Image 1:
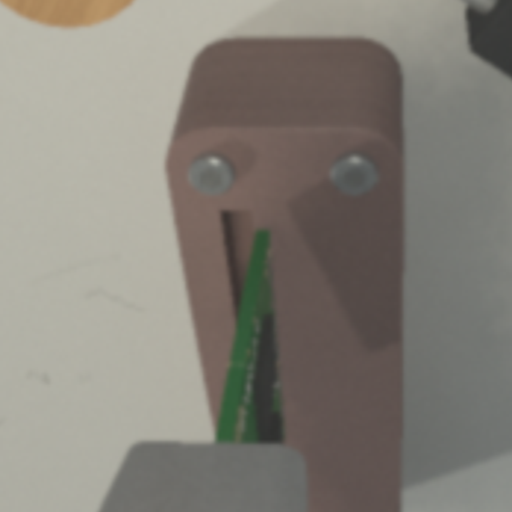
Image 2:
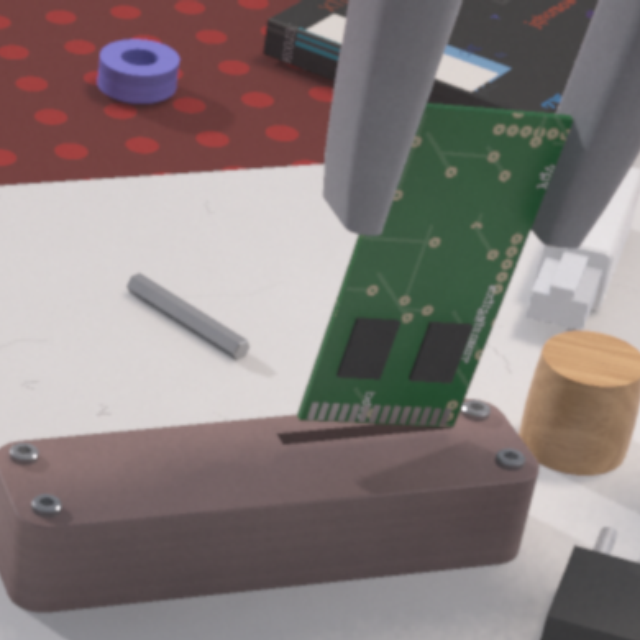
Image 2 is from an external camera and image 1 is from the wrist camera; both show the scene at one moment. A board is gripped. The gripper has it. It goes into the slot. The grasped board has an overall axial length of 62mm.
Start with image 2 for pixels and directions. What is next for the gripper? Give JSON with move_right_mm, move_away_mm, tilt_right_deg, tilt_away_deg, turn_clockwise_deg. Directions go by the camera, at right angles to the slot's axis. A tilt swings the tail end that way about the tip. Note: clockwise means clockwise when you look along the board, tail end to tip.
{"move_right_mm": -1.5, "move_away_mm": 2.8, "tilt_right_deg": -8, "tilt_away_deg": -4, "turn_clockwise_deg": 0}
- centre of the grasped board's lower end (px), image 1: [271, 335]
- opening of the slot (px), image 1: [248, 310]
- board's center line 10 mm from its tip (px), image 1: [263, 389]
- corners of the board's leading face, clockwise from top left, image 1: [256, 228], [270, 228], [285, 427], [273, 427]
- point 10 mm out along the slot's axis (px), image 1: [240, 372]
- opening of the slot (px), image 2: [365, 430]
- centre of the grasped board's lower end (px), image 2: [375, 422]
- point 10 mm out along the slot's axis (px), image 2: [373, 385]
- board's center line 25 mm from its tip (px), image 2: [419, 302]
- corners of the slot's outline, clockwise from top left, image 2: [276, 433], [445, 417], [453, 428], [283, 445]
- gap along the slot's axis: 4.1 mm
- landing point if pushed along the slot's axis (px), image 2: [371, 440]
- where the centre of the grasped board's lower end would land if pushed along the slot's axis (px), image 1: [274, 310]

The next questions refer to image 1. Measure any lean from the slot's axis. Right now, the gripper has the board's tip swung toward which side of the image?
Right

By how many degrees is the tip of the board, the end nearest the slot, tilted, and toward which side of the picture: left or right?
2° to the right
